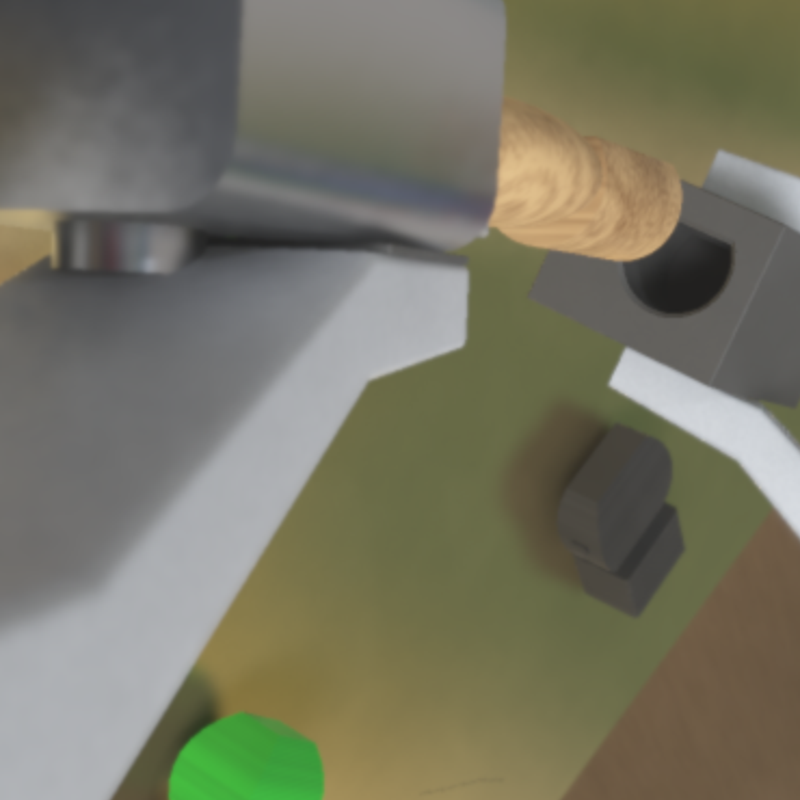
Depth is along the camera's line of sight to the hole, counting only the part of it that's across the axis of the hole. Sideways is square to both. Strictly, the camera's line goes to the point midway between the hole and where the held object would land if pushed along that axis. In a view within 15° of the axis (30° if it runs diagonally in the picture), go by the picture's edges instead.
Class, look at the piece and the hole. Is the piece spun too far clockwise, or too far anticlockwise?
anticlockwise

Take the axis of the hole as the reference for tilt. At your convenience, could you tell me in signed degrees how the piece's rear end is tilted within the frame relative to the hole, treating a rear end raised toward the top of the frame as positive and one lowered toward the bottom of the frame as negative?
-5°

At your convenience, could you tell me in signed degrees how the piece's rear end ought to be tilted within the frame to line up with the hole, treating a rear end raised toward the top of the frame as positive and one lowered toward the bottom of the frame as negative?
+5°

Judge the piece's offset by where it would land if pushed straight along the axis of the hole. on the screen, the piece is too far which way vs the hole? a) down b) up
b

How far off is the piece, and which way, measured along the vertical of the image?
3.4 mm toward the top
